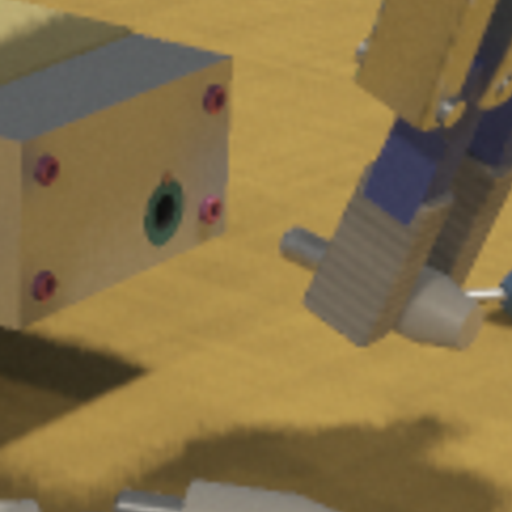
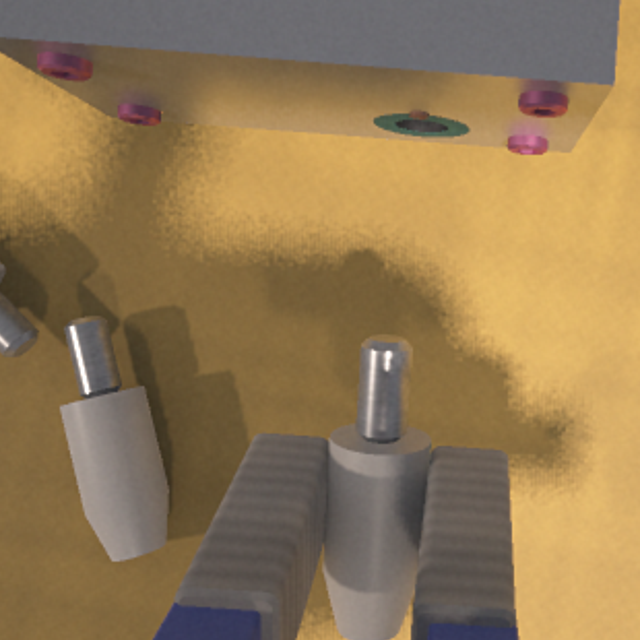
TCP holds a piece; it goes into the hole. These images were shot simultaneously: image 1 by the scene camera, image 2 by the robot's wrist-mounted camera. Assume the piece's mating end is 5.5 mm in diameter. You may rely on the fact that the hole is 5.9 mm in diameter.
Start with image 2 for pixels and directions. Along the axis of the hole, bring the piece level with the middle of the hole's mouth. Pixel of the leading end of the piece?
[404, 121]
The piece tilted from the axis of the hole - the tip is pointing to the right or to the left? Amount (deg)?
Left, 1 degree
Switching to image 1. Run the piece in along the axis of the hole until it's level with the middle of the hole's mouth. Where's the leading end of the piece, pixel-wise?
[157, 206]
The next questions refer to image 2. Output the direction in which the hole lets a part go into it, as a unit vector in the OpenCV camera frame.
[0.07, -1.00, 0.04]
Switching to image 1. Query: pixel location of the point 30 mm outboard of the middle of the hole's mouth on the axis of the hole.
[330, 256]
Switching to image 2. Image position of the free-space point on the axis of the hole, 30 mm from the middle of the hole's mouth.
[400, 400]
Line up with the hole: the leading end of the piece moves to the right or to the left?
Right
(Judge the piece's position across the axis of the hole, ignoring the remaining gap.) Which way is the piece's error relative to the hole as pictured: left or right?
Left
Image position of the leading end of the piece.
[387, 338]
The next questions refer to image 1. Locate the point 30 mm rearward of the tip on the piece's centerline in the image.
[453, 320]
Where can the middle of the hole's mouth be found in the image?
[164, 212]
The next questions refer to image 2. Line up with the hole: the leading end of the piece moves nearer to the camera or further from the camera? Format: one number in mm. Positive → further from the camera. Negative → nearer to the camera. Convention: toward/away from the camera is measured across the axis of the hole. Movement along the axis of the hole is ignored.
1.4
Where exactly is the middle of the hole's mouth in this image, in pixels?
[421, 126]
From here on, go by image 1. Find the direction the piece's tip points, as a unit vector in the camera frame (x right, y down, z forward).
[-0.83, -0.41, 0.39]
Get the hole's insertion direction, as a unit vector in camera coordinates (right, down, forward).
[-0.85, -0.24, 0.46]
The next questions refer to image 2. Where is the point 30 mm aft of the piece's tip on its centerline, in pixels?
[370, 601]
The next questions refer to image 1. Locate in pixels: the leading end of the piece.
[286, 240]
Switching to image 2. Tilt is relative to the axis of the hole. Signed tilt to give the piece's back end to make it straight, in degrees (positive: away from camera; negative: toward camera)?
-11°
